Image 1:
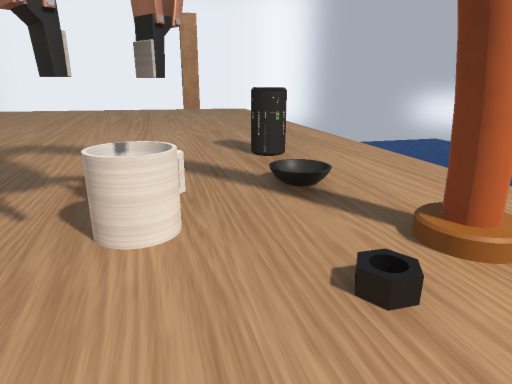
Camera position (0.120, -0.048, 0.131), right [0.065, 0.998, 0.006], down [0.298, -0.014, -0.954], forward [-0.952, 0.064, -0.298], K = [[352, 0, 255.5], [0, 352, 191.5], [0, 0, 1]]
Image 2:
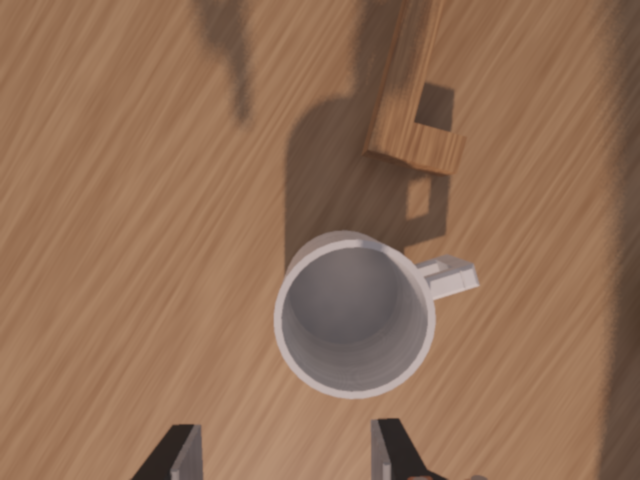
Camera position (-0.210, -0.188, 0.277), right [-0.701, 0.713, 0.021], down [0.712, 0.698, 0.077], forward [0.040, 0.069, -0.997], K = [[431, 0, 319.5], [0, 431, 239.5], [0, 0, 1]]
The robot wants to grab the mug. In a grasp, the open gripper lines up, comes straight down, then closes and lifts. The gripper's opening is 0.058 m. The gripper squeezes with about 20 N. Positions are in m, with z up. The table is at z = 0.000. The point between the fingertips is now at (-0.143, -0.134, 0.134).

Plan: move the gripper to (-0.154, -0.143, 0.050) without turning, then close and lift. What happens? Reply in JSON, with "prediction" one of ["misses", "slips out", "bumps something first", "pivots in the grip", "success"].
{"prediction": "success"}

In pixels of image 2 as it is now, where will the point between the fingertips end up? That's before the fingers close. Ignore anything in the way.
(299, 339)
